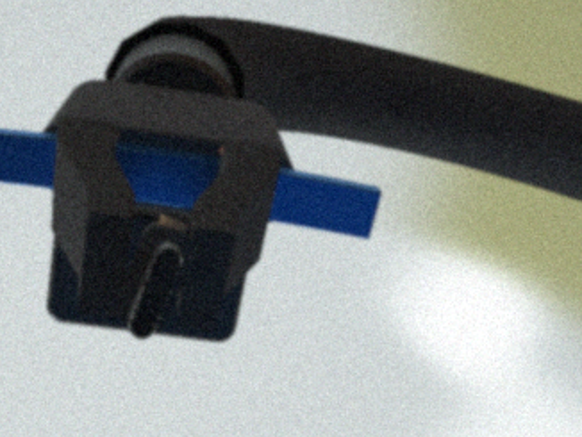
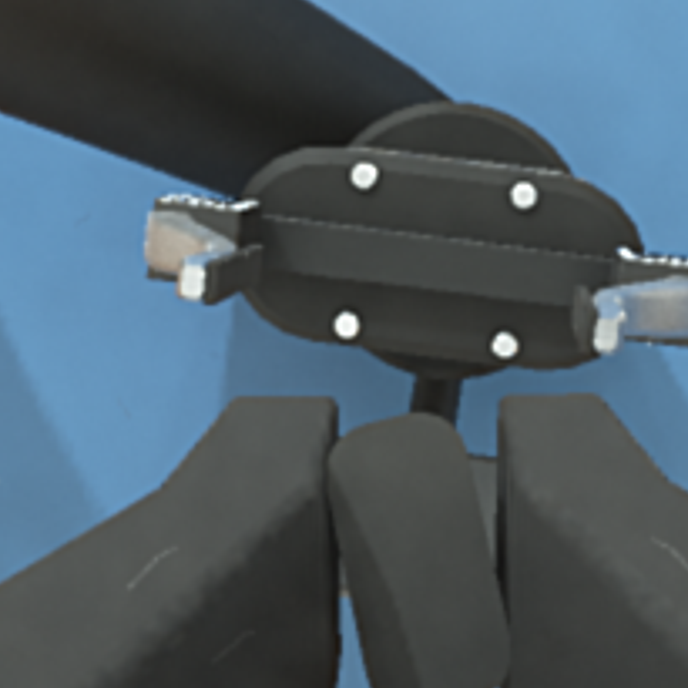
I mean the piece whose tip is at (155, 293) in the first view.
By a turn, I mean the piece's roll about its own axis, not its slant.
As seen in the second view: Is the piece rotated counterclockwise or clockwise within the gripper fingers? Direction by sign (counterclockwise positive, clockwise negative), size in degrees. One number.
12.9
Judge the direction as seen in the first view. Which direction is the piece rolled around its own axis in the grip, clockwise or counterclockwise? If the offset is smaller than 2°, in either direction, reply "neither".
Clockwise
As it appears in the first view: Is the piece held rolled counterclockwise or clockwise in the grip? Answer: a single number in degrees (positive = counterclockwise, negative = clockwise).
-12.9
